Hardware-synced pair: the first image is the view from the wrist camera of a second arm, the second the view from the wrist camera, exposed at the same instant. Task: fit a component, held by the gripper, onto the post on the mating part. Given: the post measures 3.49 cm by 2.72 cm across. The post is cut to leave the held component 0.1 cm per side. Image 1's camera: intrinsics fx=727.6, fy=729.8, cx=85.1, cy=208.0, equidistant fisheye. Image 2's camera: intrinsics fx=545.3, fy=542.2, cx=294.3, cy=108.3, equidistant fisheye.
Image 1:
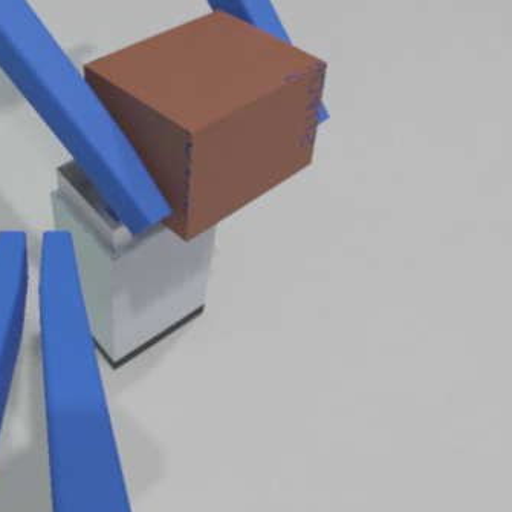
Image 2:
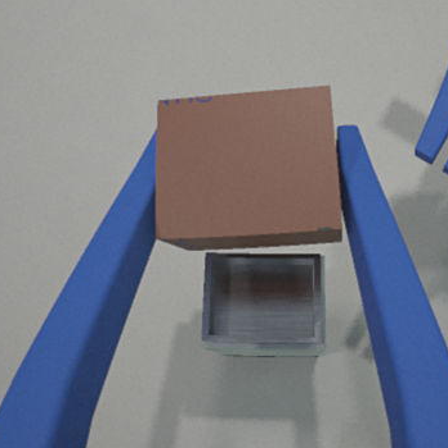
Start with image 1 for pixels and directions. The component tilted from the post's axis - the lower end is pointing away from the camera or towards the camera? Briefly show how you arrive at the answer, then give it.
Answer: If it were straight, the component would be seen about 43° from end-on
It's seen about 52° from end-on
Its back end leans 52 - 43 = 9° away from the camera, so its lower end points towards the camera
Final answer: Towards
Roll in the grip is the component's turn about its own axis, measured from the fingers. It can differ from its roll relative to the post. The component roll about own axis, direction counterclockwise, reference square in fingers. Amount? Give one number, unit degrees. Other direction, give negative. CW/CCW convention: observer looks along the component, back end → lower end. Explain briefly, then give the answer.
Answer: Across its lower end, its midline runs from (155, 135) to (253, 201)
Square in the fingers, that would run from (158, 133) to (250, 203)
So it's rolled about 3° counterclockwise
Final answer: 3
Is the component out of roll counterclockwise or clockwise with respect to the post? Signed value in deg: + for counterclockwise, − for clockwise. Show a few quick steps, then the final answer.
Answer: Across its lower end, its midline runs from (155, 135) to (253, 201)
Matched to the post, that would run from (158, 133) to (250, 203)
So it's rolled about 3° counterclockwise
Final answer: 3
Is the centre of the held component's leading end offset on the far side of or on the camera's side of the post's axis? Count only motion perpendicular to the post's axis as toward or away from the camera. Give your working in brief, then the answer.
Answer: Lower end at (202, 166), post at (135, 169)
Gap along the axis ≈ 24.4 mm
Pushed straight on, it lands at (194, 231)
Its miss has a component of 58.2 px towards the camera
Scale that way ≈ 2.88 px/mm
Offset = 58.2 / 2.88 = 20.2 mm
Final answer: Camera's side
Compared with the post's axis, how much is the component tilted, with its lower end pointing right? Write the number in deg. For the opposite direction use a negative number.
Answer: 2
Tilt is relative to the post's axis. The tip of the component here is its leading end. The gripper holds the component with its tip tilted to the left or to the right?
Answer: The tip is tilted to the right.
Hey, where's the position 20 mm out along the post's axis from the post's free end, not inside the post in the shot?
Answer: (136, 116)
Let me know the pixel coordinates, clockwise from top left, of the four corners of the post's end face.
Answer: (55, 168), (155, 116), (215, 171), (113, 230)
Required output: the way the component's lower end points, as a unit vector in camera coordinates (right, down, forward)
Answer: [0.05, 0.75, 0.66]
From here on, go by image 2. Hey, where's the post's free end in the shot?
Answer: (261, 297)
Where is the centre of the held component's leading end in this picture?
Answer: (261, 187)
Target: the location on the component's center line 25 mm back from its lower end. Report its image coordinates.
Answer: (245, 164)
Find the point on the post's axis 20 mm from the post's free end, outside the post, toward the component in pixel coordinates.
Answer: (257, 286)
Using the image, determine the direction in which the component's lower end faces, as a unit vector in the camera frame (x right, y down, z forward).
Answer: [0.08, 0.34, 0.94]
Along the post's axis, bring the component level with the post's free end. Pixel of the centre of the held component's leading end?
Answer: (265, 213)
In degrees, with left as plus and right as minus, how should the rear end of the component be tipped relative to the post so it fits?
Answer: -5°
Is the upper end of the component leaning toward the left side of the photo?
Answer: Yes
